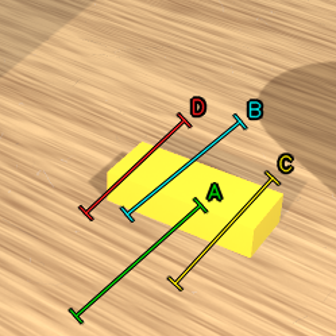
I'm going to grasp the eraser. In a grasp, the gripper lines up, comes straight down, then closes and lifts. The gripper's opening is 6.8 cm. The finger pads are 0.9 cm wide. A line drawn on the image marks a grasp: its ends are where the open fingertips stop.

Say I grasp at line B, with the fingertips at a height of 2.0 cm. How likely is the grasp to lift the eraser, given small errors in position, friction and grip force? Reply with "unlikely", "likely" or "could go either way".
unlikely
